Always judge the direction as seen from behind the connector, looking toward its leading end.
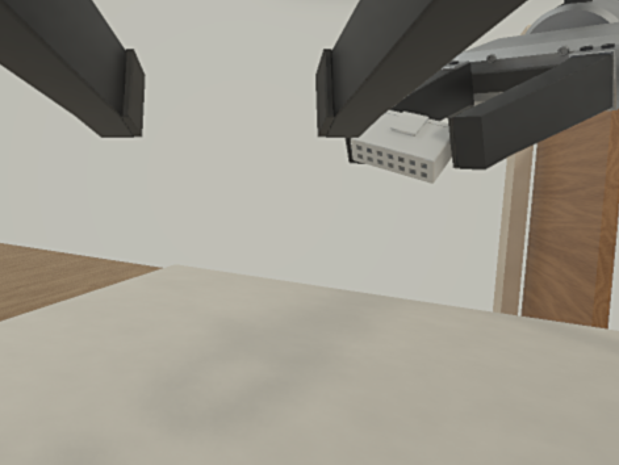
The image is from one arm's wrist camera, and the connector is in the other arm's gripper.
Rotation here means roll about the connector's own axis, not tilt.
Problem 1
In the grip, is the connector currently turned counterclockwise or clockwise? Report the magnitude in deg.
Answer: counterclockwise, 16.4 degrees
